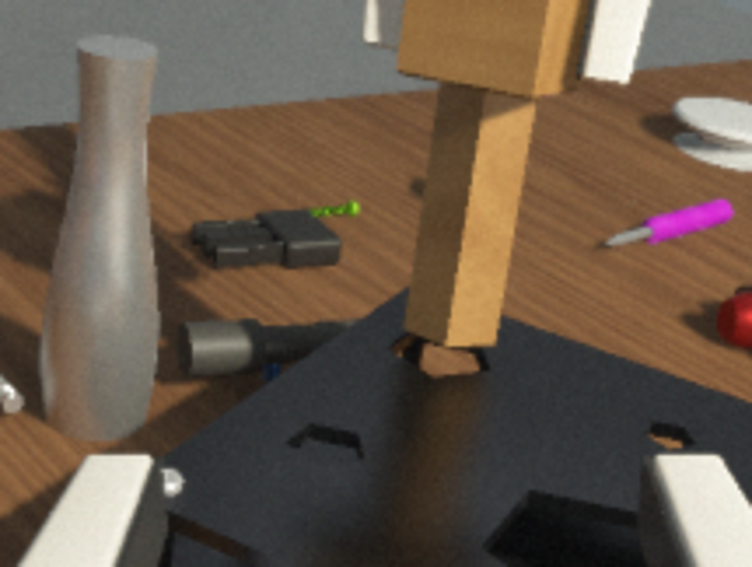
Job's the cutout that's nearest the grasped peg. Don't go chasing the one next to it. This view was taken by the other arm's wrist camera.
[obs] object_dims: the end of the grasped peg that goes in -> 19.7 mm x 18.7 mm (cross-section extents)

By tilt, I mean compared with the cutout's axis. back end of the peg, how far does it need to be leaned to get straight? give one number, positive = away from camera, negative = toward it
-8°

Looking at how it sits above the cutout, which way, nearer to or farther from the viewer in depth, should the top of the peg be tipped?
Toward the viewer

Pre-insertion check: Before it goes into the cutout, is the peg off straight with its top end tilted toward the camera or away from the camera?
Its top end is tilted 8° away from the camera.

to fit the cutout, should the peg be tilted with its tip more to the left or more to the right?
left

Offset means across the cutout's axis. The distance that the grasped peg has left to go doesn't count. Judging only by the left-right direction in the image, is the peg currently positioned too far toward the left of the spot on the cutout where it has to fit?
No

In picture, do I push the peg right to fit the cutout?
No

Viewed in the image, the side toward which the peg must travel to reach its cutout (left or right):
Left
